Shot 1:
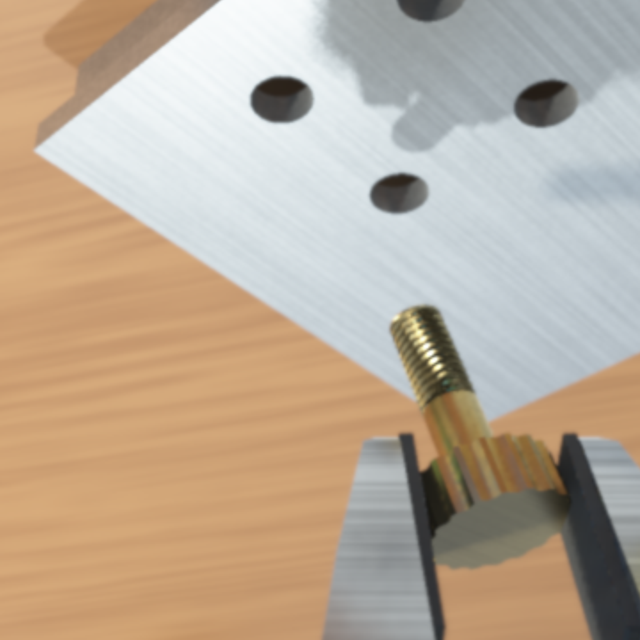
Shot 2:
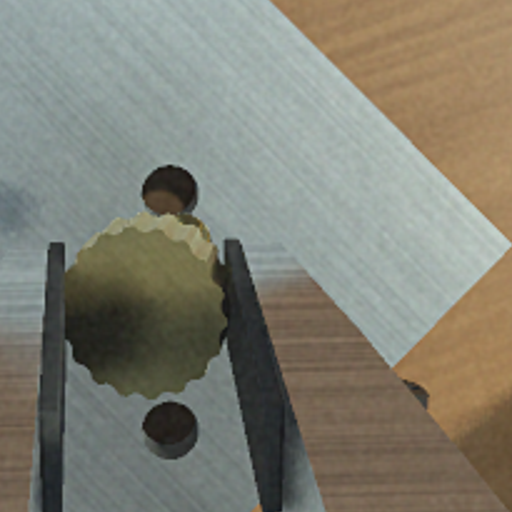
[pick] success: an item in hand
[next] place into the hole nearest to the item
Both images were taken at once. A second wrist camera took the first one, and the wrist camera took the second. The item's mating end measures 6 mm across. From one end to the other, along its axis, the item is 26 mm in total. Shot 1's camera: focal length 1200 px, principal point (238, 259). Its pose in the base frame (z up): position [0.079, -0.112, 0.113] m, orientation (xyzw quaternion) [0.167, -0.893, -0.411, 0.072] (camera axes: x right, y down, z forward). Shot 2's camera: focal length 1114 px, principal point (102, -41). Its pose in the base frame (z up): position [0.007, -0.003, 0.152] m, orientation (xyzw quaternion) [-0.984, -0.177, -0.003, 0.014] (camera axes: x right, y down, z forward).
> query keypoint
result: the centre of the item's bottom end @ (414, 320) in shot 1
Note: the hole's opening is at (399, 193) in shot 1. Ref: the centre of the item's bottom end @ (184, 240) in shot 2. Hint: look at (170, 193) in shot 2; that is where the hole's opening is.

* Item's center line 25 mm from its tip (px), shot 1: (498, 525)
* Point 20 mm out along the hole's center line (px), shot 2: (183, 228)
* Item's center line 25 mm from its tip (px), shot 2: (141, 310)
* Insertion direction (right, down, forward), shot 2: [-0.01, 0.03, 1.00]
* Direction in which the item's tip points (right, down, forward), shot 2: [0.21, 0.01, 0.98]
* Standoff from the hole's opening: 20.0 mm
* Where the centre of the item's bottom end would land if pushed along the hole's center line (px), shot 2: (170, 204)
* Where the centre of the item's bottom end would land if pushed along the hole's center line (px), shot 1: (400, 186)
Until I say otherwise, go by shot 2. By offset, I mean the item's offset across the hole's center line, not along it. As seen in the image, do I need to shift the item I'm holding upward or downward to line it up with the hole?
upward
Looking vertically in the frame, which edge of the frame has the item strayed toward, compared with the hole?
The bottom edge
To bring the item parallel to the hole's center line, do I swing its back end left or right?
Right
